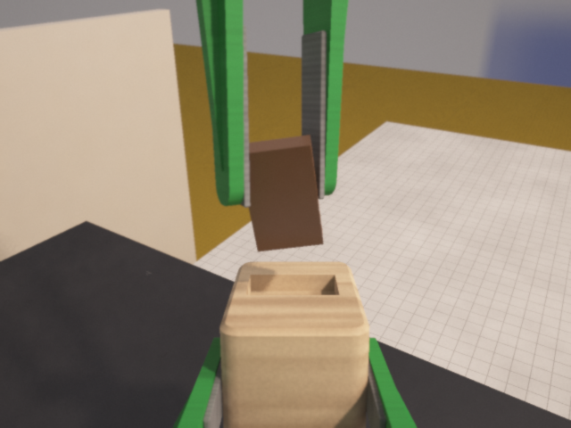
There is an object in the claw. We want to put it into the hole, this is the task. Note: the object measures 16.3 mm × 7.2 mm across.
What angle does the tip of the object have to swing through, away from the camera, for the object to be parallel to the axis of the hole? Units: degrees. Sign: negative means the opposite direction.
-13.9
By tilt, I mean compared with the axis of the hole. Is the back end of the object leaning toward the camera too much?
Yes
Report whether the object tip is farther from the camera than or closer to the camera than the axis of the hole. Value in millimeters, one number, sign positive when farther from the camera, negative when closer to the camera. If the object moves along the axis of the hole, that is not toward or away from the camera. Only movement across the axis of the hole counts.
-5.4
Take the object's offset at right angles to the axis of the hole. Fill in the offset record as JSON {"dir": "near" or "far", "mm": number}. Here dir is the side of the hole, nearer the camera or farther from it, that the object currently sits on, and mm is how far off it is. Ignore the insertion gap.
{"dir": "near", "mm": 5.4}
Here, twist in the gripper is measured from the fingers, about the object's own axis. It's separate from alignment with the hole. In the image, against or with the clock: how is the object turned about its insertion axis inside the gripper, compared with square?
with the clock
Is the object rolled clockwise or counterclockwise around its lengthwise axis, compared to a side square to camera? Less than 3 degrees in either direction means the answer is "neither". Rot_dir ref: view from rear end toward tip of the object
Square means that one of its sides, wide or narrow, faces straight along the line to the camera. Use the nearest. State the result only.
clockwise
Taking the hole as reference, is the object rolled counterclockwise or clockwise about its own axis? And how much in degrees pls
1.6 degrees clockwise
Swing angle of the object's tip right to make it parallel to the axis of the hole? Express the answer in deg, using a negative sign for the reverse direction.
-8.1
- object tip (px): x=290, y=240
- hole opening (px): x=292, y=284
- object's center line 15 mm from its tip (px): x=281, y=186
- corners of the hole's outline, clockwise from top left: x=250, y=274, x=334, y=274, x=339, y=294, x=245, y=294
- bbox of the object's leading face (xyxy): [257, 230, 323, 252]
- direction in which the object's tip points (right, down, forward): [0.14, 0.88, 0.45]
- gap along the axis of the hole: 13.7 mm
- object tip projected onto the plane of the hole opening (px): x=290, y=291
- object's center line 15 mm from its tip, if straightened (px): x=290, y=181
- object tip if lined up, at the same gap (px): x=292, y=234
